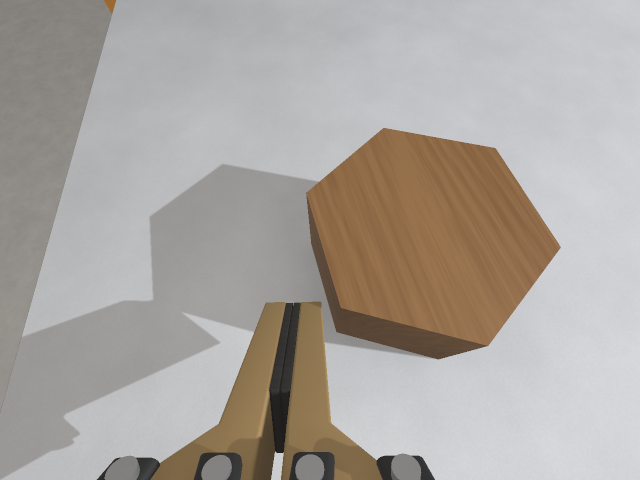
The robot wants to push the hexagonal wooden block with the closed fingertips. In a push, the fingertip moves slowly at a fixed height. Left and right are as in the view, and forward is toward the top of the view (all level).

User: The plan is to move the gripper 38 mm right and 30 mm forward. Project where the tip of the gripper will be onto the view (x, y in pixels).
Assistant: (400, 245)

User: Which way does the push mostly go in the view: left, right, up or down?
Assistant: right

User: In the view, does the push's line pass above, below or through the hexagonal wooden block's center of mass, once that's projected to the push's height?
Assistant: Through it

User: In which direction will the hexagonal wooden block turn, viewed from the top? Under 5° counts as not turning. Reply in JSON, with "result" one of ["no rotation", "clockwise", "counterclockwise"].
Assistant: {"result": "no rotation"}

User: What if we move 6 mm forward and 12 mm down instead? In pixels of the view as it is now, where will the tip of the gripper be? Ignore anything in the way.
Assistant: (298, 317)

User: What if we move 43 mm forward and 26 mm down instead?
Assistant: (302, 242)

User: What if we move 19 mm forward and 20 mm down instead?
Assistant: (300, 288)

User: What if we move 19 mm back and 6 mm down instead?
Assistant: (294, 392)

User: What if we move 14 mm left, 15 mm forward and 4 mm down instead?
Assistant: (257, 288)
